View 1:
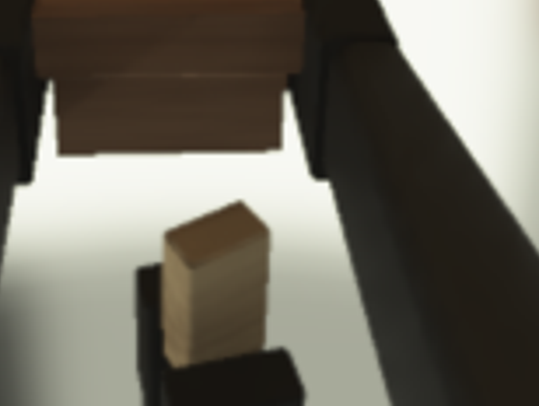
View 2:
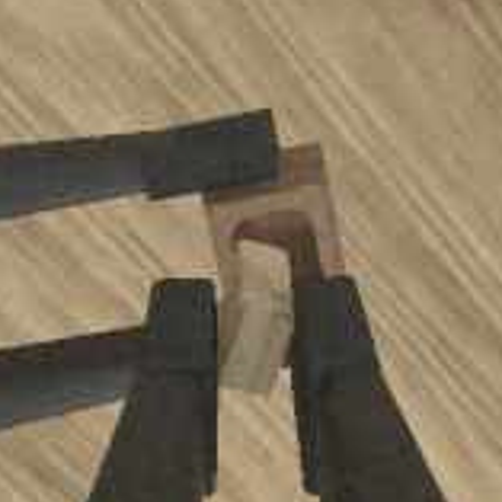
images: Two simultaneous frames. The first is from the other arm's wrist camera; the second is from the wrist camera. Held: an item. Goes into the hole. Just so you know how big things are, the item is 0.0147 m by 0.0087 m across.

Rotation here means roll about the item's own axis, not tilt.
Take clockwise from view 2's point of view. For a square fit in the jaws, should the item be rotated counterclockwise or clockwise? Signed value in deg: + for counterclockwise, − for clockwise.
+17

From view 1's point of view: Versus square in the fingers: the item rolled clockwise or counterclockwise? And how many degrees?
17° counterclockwise

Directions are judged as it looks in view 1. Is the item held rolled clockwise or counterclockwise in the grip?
Counterclockwise

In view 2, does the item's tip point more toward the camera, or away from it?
Away

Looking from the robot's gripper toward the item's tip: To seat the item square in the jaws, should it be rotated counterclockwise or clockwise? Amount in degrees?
17° counterclockwise
